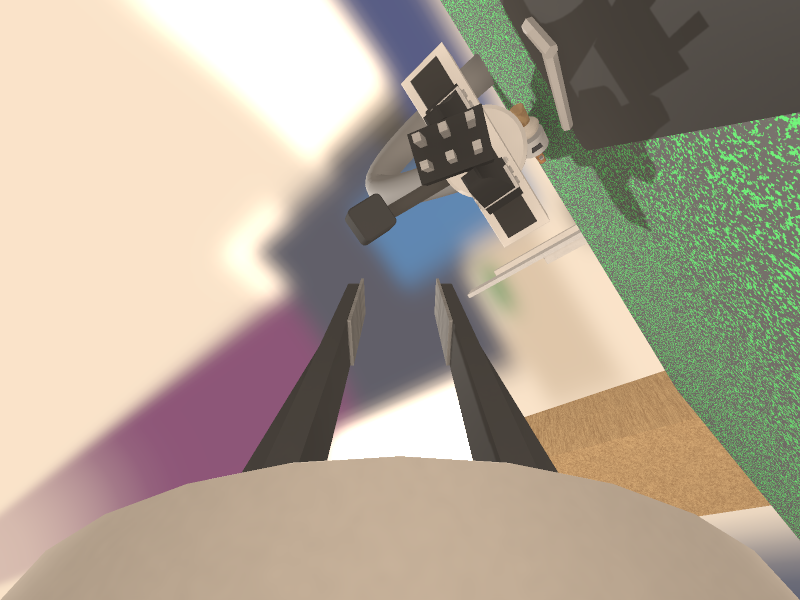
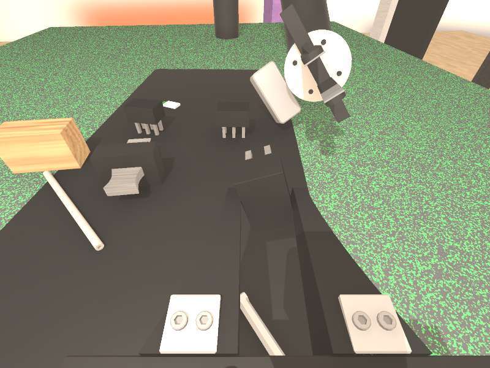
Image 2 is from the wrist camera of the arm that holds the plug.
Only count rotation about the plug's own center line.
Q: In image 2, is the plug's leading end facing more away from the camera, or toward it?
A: away
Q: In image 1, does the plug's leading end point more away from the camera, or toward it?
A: toward
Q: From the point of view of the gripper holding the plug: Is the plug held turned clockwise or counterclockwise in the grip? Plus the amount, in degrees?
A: 17.2° counterclockwise
